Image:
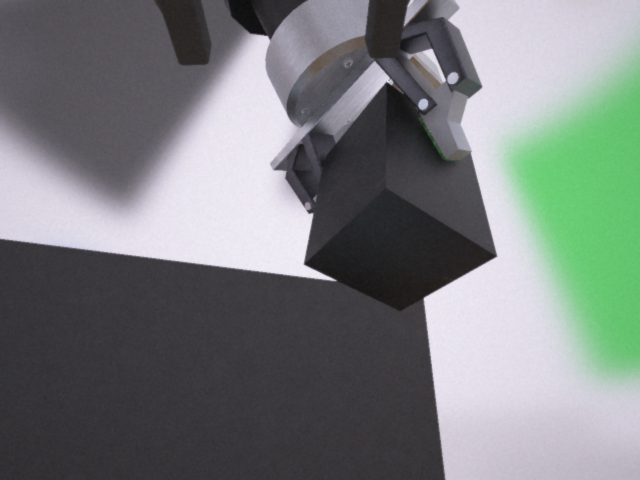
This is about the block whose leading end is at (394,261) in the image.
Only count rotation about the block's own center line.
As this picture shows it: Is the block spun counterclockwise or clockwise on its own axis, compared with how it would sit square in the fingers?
counterclockwise
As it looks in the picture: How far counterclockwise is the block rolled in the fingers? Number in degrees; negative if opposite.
6
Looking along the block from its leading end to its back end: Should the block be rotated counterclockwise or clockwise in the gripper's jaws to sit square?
clockwise
